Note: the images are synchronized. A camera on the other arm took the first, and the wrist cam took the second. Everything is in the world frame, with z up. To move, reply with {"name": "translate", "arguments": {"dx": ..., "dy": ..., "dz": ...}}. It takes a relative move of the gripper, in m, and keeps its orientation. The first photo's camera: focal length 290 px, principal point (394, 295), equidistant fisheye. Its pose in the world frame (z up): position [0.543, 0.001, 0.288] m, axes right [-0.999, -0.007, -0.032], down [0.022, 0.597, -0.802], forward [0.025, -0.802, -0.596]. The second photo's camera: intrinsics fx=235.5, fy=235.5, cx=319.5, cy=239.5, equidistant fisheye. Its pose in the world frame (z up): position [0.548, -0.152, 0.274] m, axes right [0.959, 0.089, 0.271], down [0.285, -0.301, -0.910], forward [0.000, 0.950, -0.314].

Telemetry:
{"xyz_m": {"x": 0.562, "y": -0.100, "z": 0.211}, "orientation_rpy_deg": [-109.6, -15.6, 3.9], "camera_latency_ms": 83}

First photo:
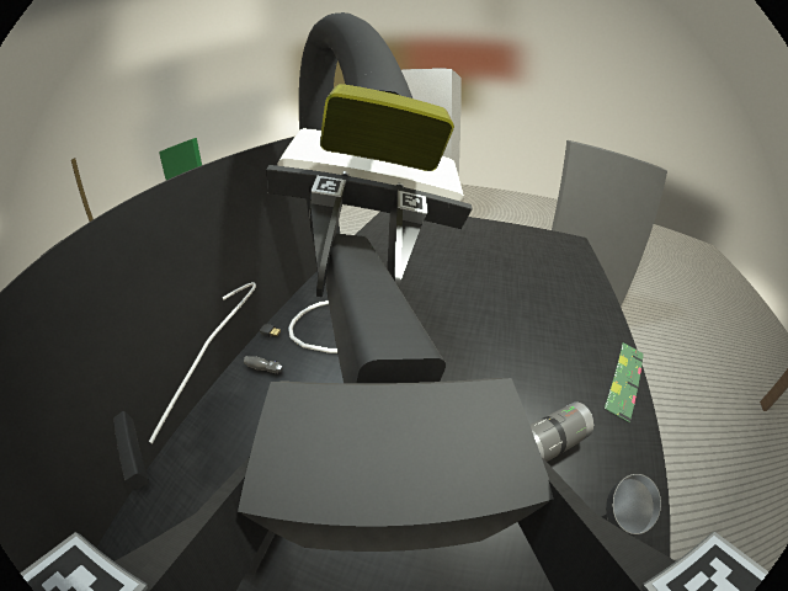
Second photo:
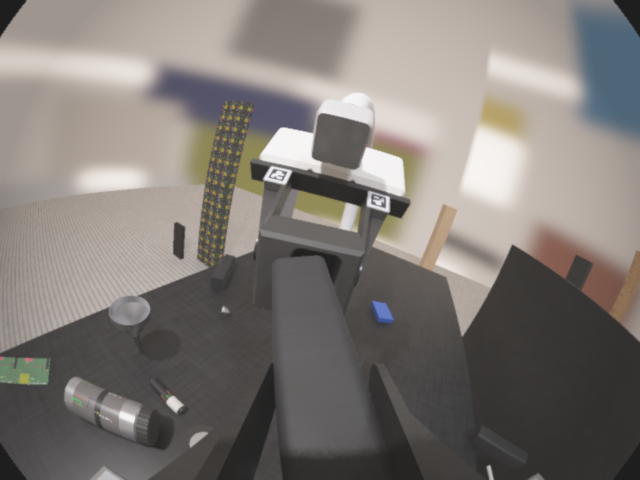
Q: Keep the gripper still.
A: {"name": "translate", "arguments": {"dx": 0.000, "dy": 0.000, "dz": 0.000}}
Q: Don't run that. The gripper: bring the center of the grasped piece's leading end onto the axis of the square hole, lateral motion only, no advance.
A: {"name": "translate", "arguments": {"dx": 0.007, "dy": 0.000, "dz": -0.001}}
